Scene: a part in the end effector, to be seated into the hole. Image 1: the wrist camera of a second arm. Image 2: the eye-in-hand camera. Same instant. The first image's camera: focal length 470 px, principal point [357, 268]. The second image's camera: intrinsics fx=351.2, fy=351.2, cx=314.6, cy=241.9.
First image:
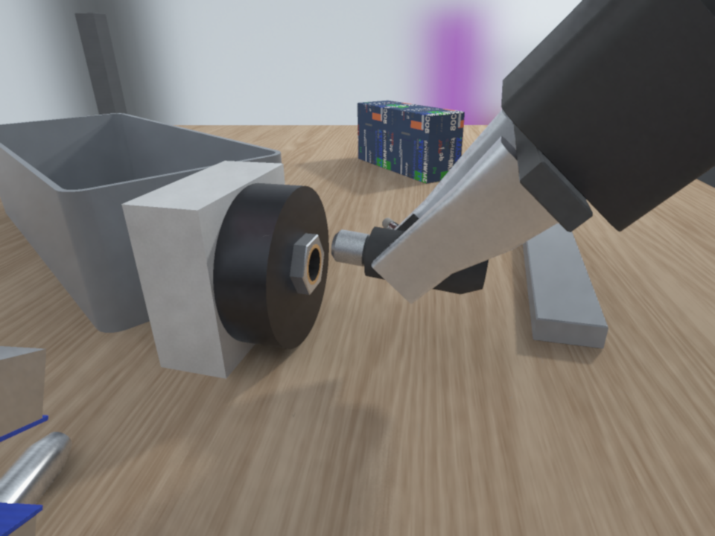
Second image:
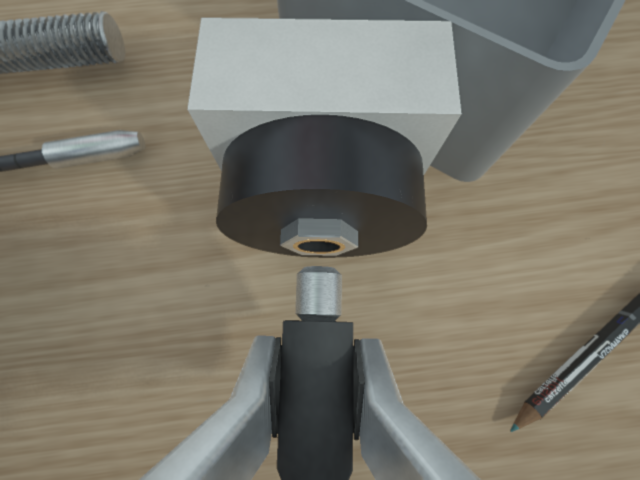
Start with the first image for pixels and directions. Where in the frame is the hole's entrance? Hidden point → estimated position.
[314, 264]
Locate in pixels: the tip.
[334, 244]
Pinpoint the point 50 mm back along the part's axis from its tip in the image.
[470, 269]
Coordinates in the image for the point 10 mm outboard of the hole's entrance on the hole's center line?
[339, 267]
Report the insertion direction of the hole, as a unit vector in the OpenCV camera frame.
[-0.96, -0.10, 0.25]
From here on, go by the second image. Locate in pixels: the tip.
[319, 268]
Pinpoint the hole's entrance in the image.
[319, 246]
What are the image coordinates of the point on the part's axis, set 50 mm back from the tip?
[314, 473]
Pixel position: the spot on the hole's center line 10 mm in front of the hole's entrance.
[318, 279]
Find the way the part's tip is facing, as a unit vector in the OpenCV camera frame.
[0.03, -0.98, 0.20]
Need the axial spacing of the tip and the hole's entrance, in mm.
8.5 mm
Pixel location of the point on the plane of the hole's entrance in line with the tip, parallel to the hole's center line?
[320, 238]
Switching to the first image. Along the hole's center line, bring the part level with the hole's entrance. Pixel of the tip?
[313, 242]
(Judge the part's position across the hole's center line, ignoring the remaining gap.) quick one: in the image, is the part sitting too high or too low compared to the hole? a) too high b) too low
a
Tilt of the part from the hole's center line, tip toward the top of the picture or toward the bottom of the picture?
Up
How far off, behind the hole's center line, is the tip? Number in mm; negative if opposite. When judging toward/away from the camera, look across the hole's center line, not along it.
-3.5
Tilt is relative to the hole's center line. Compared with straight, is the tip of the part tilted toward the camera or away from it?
The tip is tilted 2° toward the camera.
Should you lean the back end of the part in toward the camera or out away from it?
toward
